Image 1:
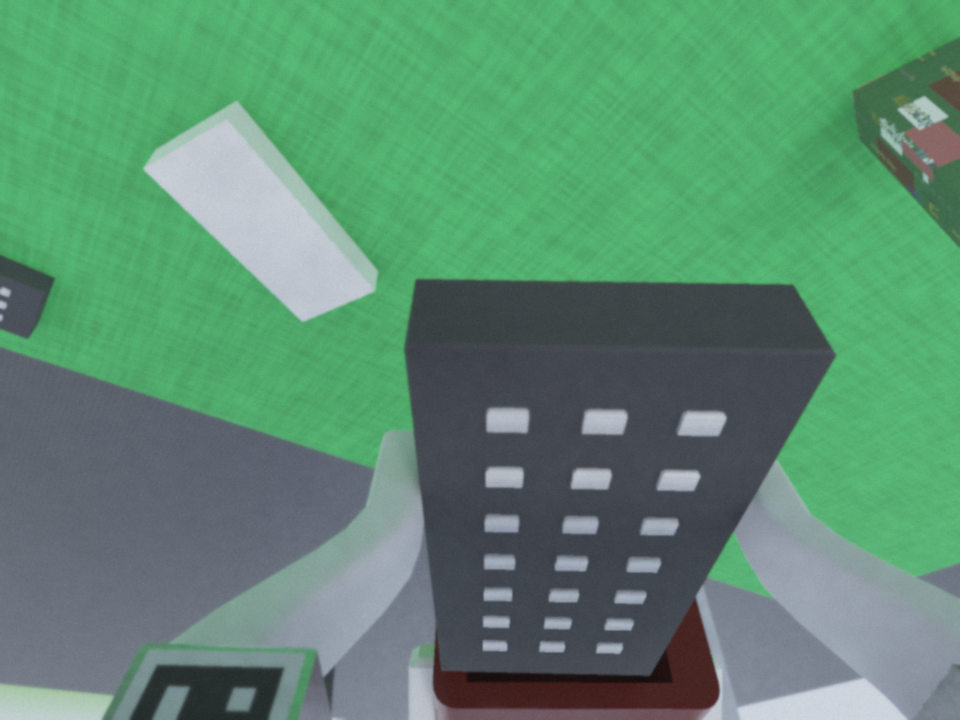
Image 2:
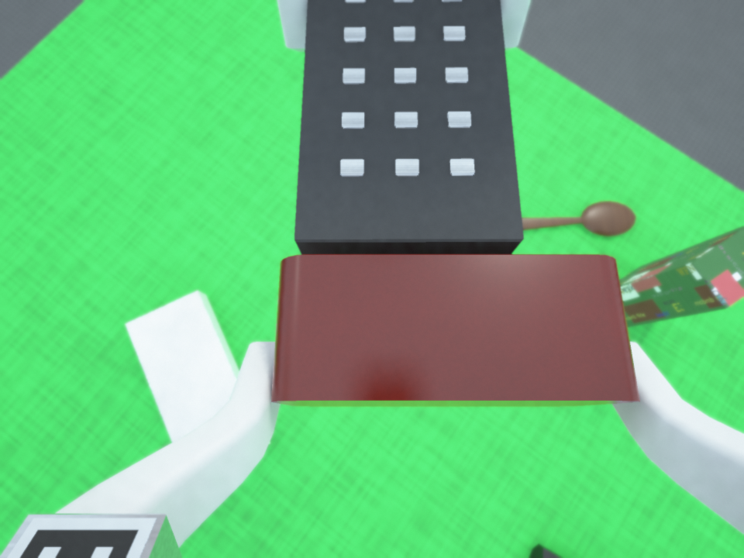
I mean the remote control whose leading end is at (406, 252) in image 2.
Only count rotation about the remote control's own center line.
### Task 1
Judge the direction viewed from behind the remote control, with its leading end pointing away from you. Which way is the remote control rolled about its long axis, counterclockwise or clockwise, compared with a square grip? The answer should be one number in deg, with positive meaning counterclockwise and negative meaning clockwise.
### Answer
0
